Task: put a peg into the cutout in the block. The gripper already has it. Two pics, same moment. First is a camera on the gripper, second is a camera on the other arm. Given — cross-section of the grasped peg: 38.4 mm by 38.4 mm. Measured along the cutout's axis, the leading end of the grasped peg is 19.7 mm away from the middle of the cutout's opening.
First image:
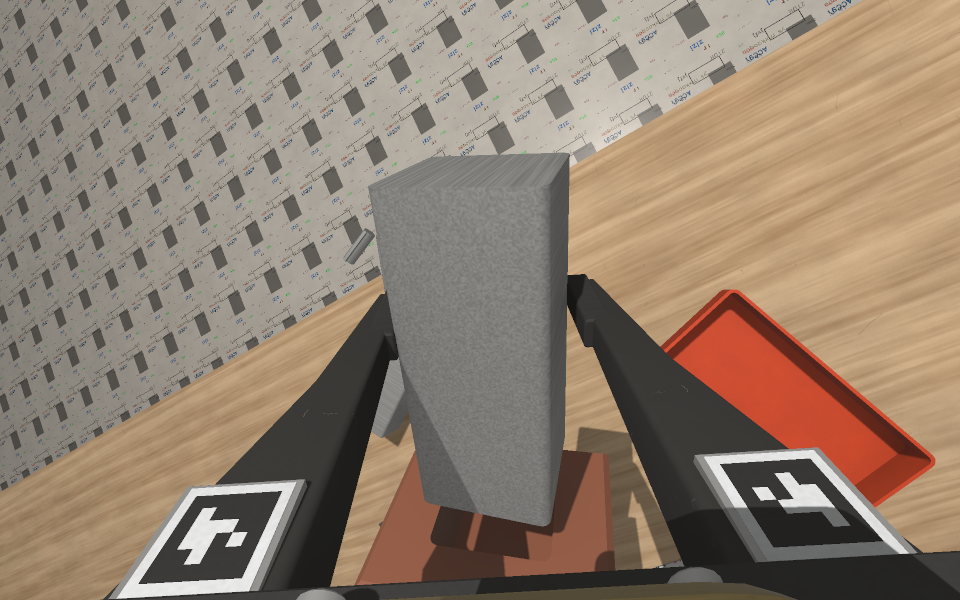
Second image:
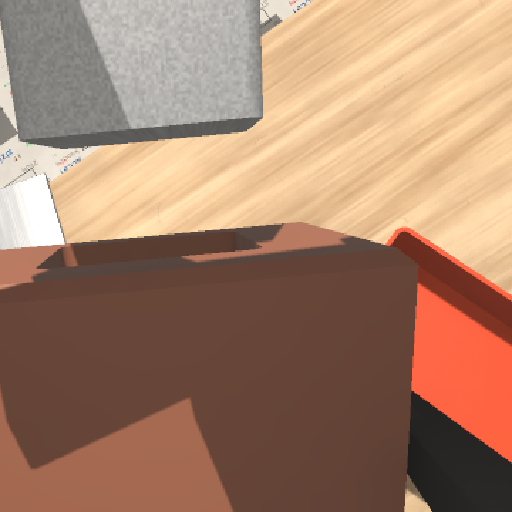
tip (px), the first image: (498, 464)
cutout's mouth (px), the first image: (498, 500)
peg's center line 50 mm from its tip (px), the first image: (489, 330)
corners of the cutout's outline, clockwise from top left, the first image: (458, 453), (557, 464), (550, 562), (427, 543)
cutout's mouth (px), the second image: (148, 247)
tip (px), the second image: (147, 135)
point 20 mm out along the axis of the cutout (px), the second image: (137, 135)
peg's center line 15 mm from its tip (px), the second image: (138, 40)
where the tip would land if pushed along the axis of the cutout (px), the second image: (157, 247)
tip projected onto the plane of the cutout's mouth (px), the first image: (501, 506)

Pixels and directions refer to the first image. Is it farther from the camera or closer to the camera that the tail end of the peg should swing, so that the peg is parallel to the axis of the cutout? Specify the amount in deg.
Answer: 0°

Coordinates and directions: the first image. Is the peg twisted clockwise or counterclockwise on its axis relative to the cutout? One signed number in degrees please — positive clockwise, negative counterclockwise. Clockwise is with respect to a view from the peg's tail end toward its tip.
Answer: +4

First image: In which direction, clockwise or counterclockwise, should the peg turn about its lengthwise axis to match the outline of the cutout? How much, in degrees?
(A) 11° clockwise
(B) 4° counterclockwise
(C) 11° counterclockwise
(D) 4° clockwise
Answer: B

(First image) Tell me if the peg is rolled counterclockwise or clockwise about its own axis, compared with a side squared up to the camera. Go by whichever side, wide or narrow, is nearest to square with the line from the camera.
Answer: clockwise

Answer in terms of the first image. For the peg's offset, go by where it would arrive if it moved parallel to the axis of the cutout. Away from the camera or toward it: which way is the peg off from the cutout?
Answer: toward

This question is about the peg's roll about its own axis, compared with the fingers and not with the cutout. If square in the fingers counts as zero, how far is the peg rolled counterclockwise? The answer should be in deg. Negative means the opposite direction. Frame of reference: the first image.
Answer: -17
